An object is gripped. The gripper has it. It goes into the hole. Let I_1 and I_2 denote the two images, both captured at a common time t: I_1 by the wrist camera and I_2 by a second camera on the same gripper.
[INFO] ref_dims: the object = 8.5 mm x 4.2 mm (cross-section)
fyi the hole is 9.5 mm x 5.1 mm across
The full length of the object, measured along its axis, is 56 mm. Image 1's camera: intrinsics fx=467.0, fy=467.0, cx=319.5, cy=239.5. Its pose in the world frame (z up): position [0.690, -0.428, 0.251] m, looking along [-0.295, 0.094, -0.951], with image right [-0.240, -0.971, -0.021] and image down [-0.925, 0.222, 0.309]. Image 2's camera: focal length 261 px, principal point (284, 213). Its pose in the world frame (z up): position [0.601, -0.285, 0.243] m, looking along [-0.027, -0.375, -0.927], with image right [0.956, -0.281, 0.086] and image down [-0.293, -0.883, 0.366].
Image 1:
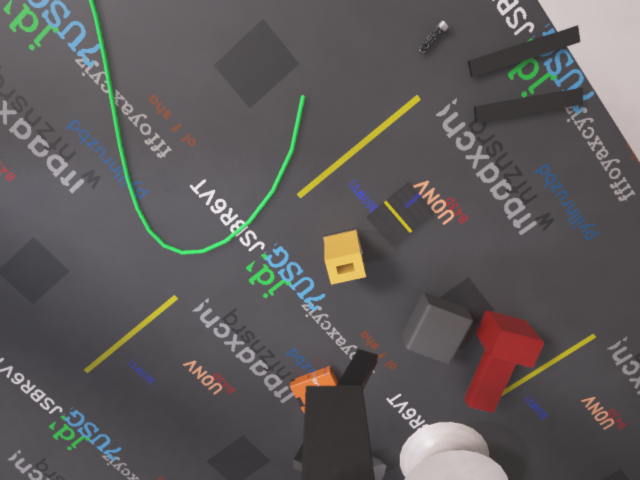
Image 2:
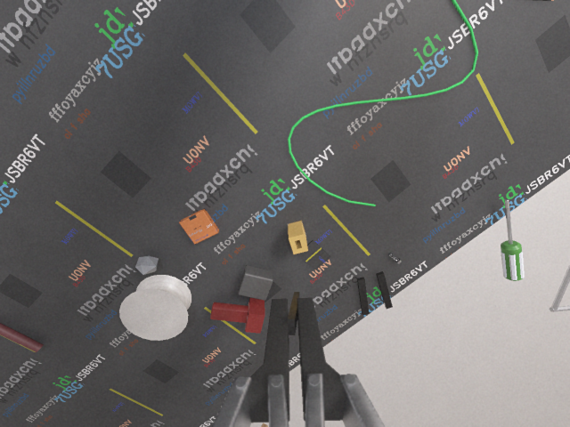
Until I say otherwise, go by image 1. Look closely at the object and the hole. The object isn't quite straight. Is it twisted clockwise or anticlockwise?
clockwise
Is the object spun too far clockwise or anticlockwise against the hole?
clockwise
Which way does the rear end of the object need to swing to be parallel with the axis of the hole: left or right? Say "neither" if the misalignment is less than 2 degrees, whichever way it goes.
right
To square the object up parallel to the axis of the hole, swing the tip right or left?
left
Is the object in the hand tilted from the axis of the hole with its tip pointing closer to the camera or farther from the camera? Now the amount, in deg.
closer, 1.5 degrees
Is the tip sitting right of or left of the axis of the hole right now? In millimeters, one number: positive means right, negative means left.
4.9
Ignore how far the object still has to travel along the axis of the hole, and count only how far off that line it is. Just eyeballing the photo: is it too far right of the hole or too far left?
It's too far right.
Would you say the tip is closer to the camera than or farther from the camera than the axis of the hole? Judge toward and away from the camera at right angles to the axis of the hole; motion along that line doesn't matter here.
farther
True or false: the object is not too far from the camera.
False
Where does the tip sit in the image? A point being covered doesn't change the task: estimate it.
(367, 355)
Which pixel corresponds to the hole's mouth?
(345, 268)
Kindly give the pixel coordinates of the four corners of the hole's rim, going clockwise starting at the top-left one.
(335, 266), (353, 262), (355, 270), (337, 274)
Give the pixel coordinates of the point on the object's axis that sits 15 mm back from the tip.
(354, 380)
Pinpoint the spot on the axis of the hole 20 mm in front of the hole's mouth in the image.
(347, 286)
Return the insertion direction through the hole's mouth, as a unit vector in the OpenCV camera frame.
[0.00, -0.39, 0.92]
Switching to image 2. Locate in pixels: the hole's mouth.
(298, 244)
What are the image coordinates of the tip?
(297, 297)
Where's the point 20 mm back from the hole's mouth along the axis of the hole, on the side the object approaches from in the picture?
(299, 255)
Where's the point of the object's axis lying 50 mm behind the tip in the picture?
(292, 322)
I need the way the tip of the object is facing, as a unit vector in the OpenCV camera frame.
[0.10, 0.04, 0.99]
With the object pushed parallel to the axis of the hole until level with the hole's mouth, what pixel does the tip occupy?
(294, 249)
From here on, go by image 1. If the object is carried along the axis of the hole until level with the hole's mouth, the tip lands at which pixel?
(355, 276)
